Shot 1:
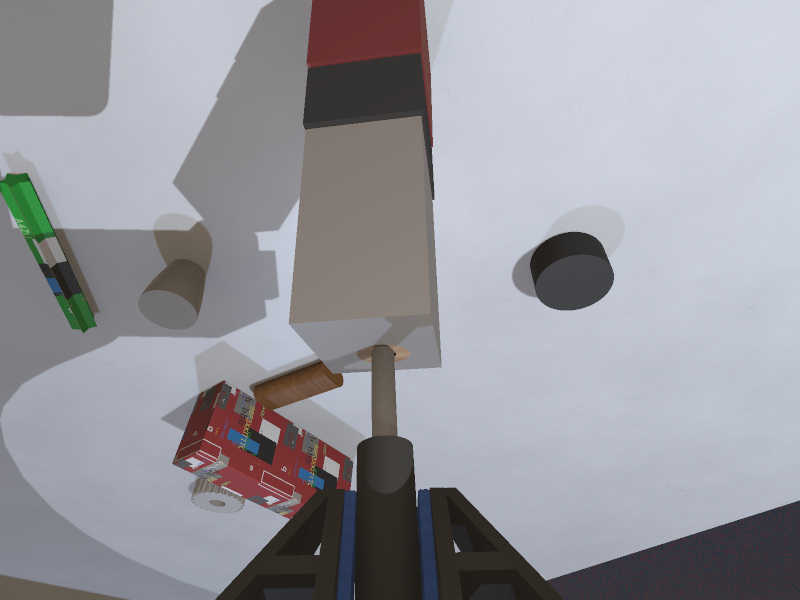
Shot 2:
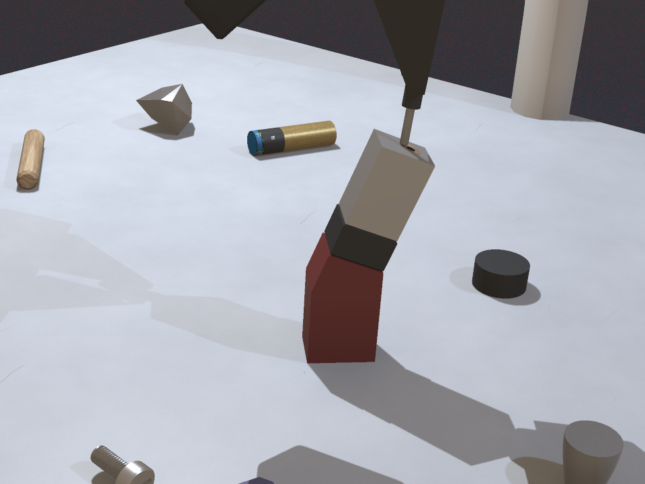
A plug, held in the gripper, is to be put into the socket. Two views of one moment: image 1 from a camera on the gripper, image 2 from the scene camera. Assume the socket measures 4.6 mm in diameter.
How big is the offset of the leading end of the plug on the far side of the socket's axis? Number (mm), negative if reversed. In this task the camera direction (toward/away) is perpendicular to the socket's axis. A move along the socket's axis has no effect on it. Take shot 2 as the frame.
-0.8
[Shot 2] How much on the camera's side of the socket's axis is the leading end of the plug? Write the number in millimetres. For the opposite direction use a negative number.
0.8
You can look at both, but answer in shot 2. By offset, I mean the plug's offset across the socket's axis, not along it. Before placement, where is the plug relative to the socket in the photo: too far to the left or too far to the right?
It's too far to the left.
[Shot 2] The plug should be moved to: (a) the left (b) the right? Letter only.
b
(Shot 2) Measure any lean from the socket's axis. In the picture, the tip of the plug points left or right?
right
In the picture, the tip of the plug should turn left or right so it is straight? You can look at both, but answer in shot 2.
left
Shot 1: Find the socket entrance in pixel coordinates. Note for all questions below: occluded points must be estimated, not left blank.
(383, 354)
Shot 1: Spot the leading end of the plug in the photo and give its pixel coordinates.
(382, 350)
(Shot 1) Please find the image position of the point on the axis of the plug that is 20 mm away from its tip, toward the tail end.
(385, 460)
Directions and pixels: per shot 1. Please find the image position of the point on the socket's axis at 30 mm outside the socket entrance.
(384, 535)
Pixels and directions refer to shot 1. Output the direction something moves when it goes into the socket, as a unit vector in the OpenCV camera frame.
[-0.02, -0.90, 0.43]
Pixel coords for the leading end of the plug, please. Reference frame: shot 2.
(403, 144)
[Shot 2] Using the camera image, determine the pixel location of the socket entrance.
(410, 148)
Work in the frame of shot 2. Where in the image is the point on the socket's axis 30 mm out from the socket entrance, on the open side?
(439, 89)
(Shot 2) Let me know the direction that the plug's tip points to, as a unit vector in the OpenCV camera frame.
[-0.15, 0.91, 0.38]
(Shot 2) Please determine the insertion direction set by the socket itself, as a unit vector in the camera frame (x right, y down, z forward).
[-0.39, 0.84, 0.38]
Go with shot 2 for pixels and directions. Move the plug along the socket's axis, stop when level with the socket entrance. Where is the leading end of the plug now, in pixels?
(403, 145)
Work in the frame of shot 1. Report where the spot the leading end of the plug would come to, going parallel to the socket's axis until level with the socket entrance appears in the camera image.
(382, 347)
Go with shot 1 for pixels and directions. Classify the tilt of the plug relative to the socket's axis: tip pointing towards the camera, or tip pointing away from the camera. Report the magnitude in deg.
14.7° away
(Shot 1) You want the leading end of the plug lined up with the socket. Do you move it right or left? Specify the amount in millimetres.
0.2 mm right
